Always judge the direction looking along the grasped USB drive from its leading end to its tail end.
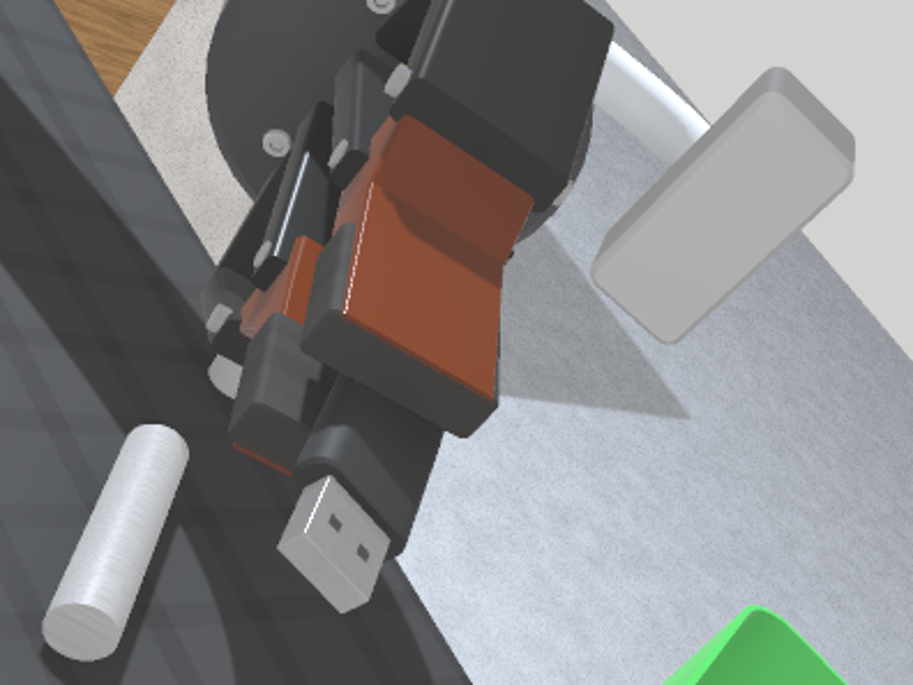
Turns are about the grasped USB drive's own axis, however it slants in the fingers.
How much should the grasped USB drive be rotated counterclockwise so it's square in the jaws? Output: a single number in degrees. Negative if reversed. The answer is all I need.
17
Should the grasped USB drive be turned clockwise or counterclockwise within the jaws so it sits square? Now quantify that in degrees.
counterclockwise, 17°
